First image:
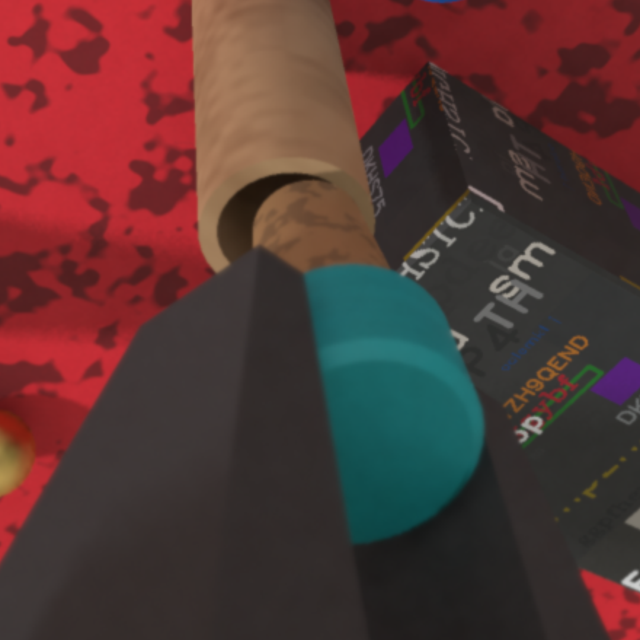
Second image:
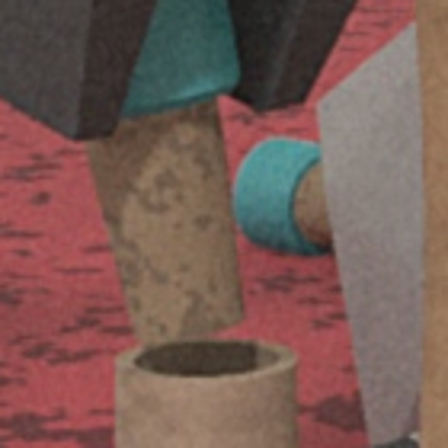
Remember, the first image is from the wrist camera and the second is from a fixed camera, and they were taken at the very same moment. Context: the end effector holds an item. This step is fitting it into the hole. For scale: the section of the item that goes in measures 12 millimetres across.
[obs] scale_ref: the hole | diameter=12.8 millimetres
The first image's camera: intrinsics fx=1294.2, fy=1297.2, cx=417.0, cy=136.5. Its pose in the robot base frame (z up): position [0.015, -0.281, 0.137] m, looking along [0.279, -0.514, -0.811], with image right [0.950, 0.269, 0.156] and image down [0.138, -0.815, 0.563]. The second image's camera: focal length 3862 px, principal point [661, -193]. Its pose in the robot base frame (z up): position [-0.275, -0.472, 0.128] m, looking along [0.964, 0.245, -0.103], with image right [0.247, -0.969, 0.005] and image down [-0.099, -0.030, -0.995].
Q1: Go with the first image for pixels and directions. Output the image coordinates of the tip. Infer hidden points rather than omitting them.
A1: [308, 230]
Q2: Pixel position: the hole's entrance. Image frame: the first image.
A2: [287, 229]
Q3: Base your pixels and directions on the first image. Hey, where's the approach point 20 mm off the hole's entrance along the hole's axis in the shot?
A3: [306, 388]
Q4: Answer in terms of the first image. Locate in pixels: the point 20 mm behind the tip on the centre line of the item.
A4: [339, 354]
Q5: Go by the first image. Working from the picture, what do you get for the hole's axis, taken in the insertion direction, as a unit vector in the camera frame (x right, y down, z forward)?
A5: [-0.16, -0.56, 0.81]
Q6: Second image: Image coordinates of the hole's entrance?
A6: [206, 359]
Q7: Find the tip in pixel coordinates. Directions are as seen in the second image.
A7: [190, 329]
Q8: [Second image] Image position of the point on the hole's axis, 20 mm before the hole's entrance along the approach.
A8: [204, 135]
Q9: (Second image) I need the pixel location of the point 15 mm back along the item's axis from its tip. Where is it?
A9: [159, 163]
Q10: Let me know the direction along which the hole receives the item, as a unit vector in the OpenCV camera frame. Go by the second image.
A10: [0.00, 0.99, 0.10]
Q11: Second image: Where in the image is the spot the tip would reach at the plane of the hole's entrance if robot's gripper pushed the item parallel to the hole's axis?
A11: [191, 354]
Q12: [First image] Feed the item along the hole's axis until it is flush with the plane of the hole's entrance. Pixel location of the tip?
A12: [305, 214]
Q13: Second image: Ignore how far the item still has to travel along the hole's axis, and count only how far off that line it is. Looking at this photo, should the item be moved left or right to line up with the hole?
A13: It should be moved right.
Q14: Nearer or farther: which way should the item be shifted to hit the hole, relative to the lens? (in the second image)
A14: Nearer
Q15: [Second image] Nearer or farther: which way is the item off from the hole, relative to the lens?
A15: Farther
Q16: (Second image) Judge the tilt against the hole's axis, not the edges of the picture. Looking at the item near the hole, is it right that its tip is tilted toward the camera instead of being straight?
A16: Yes
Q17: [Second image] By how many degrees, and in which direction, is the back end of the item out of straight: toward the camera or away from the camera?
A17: 3°, away from the camera
